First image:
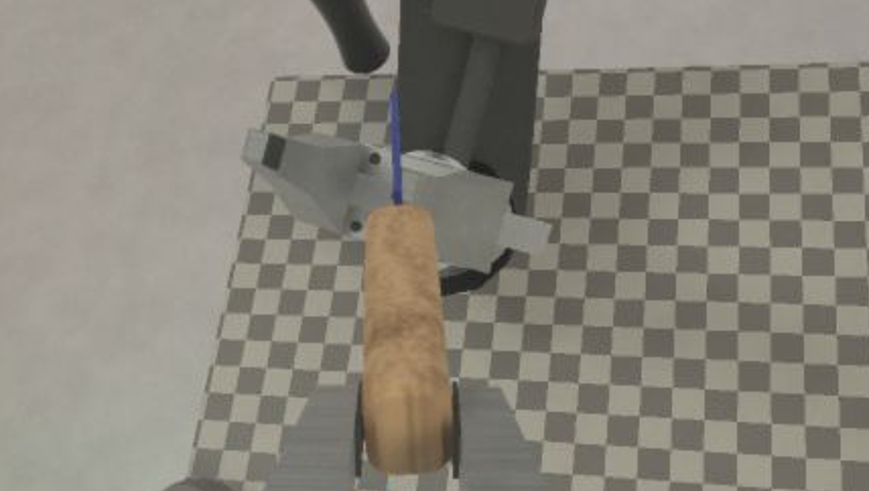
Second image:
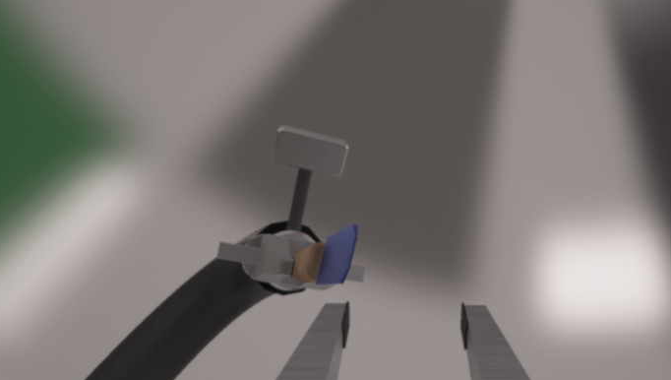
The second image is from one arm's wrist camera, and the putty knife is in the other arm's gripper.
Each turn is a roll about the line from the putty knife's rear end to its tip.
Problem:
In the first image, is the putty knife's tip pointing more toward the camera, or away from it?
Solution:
away

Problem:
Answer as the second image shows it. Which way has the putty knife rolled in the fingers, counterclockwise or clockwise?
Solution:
clockwise
